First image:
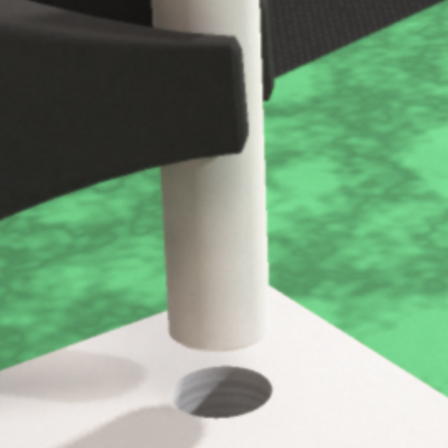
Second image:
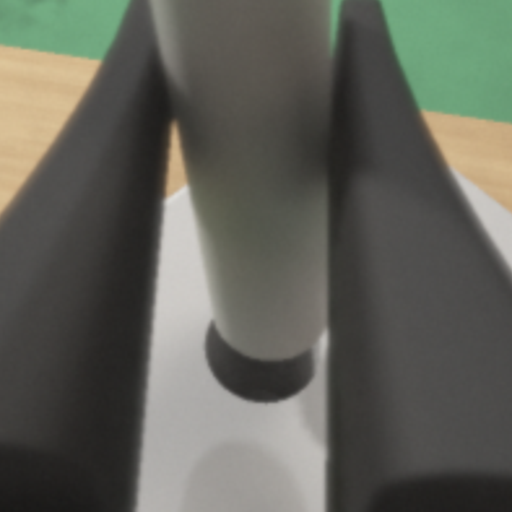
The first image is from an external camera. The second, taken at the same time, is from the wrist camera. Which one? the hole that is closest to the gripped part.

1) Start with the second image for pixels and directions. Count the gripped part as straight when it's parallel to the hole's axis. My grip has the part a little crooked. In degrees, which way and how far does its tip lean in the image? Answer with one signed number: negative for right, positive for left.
-6°
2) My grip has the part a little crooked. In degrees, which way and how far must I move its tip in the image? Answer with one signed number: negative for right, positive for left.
6°
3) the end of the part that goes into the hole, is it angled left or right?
right
